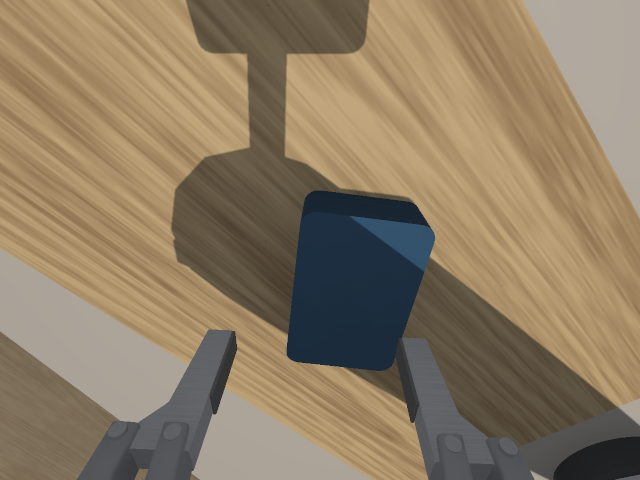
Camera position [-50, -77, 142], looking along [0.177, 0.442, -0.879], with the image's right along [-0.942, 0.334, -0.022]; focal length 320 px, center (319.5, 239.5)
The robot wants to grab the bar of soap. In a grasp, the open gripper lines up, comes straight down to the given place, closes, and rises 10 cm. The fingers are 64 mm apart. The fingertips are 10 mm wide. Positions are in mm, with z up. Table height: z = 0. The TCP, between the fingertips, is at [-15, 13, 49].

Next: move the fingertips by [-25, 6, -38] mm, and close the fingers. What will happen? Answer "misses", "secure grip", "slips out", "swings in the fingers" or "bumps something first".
bumps something first

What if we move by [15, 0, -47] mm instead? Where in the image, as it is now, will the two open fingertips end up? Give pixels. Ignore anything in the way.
[233, 280] and [352, 285]

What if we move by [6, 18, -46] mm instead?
[261, 301] and [377, 306]

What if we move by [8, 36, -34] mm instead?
[269, 341] and [386, 346]

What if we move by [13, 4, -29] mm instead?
[231, 307] and [361, 313]

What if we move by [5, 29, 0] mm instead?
[256, 387] and [401, 394]

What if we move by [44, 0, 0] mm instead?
[143, 363] and [294, 369]
